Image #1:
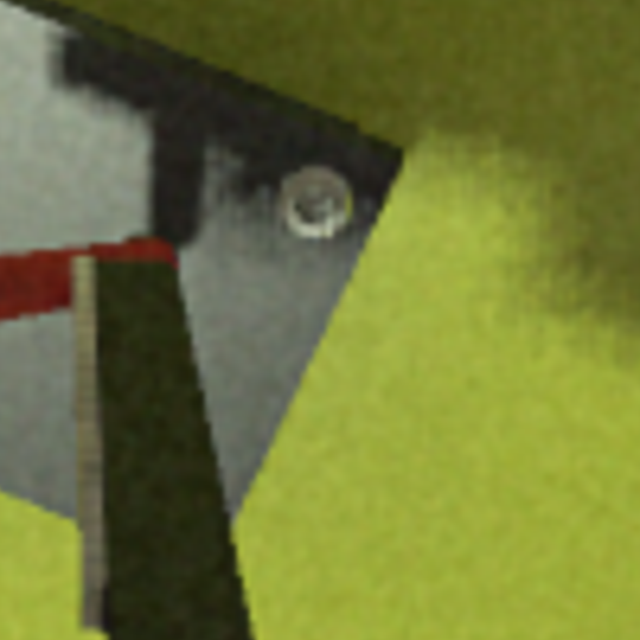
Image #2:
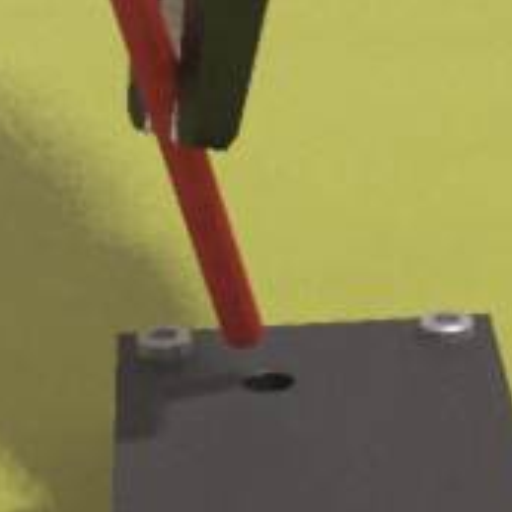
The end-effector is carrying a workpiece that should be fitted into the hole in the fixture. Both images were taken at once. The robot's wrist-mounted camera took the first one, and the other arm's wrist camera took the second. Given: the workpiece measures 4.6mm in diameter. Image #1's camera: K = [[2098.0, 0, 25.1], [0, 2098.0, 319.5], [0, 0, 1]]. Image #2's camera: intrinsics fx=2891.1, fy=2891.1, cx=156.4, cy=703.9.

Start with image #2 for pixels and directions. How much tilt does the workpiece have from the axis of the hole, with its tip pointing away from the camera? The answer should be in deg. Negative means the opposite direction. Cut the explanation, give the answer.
+17

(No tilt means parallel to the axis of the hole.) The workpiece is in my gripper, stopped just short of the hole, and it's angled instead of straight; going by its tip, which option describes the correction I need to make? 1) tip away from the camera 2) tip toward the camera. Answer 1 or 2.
2

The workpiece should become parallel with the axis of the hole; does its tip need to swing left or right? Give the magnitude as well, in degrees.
left, 12°

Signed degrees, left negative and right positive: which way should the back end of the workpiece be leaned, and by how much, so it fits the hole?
+12°

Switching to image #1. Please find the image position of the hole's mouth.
(145, 265)

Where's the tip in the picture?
(153, 265)

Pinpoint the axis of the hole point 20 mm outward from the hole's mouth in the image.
(112, 358)

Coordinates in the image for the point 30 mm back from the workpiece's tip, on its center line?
(23, 284)

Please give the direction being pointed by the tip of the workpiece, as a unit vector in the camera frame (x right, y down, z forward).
[0.36, -0.07, 0.93]

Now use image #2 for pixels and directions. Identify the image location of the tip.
(245, 337)

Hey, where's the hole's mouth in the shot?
(268, 381)

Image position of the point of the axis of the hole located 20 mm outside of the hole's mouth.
(261, 209)

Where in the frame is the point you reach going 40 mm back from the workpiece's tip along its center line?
(146, 38)

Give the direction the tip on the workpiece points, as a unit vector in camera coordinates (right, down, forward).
[0.27, 0.66, 0.70]

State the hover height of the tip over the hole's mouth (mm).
5.1 mm

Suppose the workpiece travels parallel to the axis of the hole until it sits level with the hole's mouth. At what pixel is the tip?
(247, 380)

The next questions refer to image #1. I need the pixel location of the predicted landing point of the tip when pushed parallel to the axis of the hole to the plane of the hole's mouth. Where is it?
(160, 244)
